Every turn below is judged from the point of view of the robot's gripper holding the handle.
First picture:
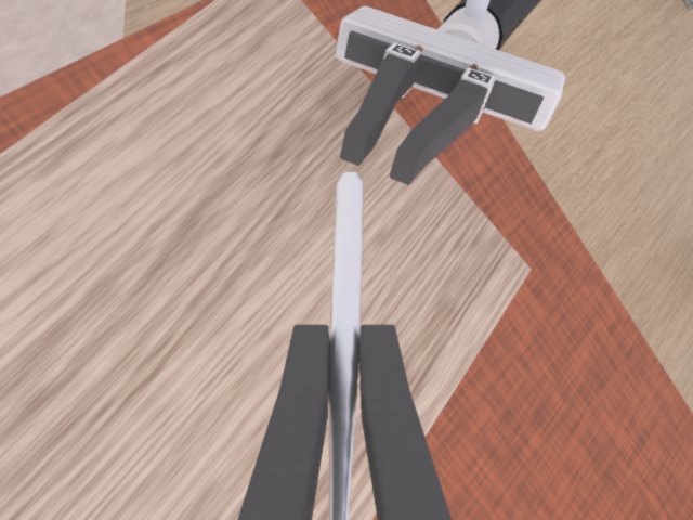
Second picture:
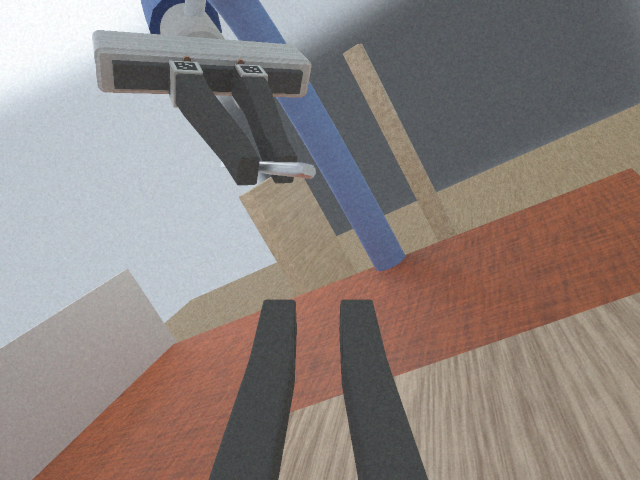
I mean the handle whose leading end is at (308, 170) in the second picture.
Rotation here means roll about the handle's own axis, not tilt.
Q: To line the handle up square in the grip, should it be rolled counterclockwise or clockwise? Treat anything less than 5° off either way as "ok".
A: Clockwise
